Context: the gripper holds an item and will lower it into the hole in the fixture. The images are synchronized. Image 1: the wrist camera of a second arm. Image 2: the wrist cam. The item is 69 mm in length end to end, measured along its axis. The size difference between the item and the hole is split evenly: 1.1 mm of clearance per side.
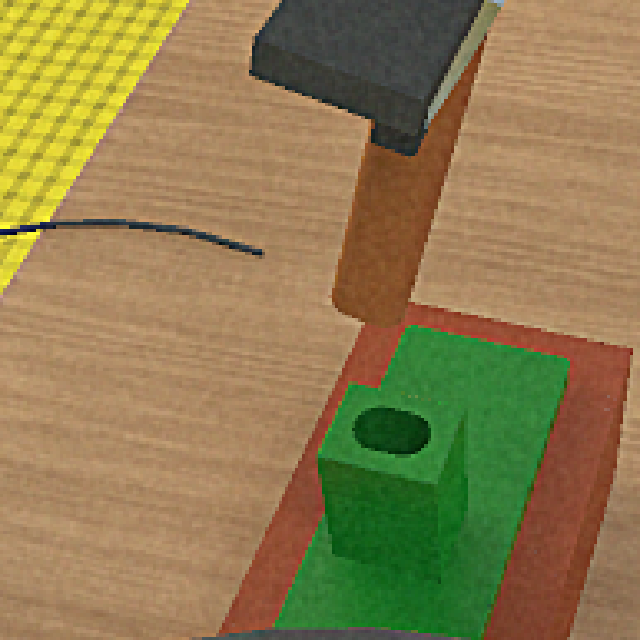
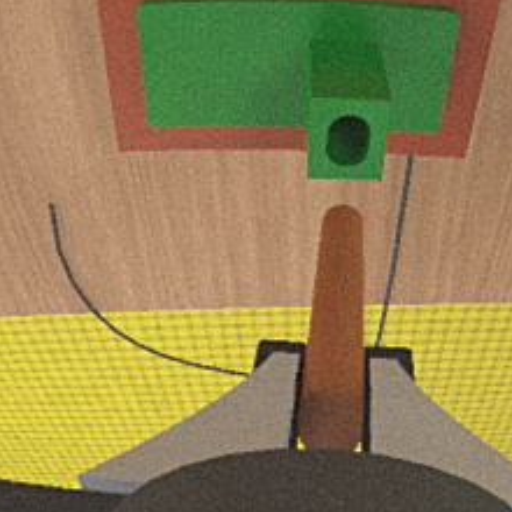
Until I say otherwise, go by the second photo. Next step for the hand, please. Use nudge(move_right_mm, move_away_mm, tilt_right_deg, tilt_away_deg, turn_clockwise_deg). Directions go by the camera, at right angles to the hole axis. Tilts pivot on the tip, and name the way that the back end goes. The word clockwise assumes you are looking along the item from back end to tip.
nudge(4.0, -3.6, 3, 14, 1)
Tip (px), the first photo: (368, 304)
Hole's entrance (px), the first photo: (391, 430)
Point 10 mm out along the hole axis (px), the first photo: (389, 403)
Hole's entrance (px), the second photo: (348, 141)
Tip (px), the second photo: (342, 233)
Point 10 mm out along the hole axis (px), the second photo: (350, 160)
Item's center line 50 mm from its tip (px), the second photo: (334, 354)
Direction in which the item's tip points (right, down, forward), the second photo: [0.02, -0.60, 0.80]
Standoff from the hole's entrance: 37 mm
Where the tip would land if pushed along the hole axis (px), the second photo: (335, 153)
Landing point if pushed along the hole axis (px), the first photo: (379, 415)
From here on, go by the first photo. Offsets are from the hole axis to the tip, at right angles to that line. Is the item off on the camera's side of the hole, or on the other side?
the other side
